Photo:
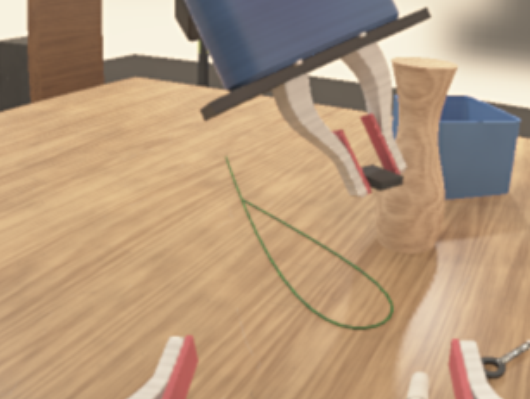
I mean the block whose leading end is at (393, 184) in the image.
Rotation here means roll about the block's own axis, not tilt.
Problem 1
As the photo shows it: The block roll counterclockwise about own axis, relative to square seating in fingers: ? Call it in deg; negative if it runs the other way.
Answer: -19

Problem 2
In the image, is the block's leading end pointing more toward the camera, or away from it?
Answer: toward

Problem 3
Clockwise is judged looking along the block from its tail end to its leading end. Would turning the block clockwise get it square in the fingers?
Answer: yes

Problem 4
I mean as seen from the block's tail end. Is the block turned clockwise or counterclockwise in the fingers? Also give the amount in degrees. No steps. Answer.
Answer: counterclockwise, 19°
